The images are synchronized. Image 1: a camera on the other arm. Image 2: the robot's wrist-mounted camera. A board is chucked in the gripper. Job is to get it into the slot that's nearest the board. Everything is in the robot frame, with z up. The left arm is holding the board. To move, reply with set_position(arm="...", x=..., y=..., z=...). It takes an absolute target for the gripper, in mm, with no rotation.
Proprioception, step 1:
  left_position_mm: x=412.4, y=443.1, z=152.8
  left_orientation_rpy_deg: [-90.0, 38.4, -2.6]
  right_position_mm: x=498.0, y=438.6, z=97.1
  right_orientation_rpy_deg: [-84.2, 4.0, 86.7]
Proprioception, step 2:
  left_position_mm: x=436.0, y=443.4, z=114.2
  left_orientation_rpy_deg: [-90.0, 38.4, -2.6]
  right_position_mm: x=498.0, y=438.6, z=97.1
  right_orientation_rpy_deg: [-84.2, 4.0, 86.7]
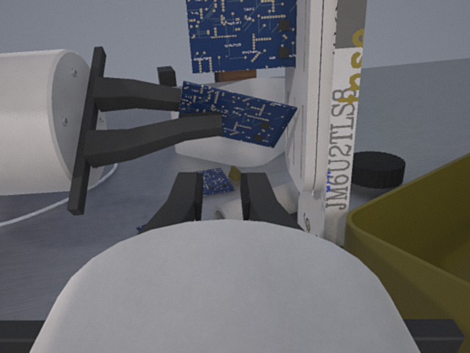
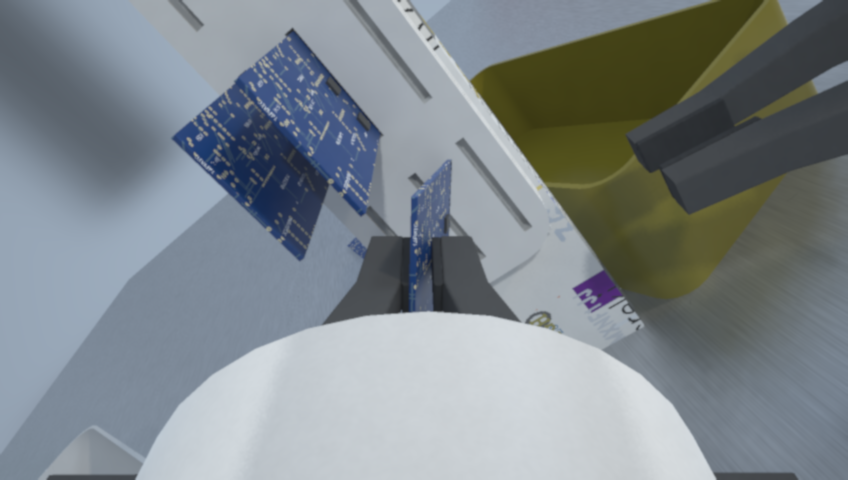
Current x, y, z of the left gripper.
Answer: x=436.0, y=443.4, z=114.2
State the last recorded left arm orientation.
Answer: [-90.0, 38.4, -2.6]
